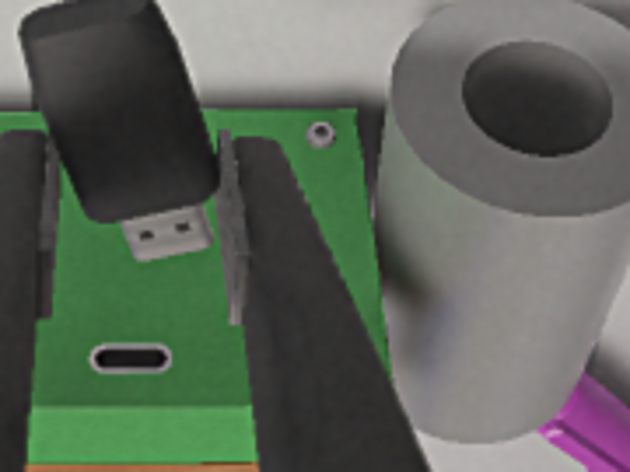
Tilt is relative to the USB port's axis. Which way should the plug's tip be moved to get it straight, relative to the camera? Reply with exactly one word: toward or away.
away

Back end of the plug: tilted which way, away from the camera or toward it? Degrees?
Away from the camera, 15°

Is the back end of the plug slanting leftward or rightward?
It slants leftward.

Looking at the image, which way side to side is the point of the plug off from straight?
Right

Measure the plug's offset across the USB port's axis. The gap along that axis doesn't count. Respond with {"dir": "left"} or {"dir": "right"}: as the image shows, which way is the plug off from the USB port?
{"dir": "right"}

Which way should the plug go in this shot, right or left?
It should go left.

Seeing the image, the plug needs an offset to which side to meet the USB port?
The left

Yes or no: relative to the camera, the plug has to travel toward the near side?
No
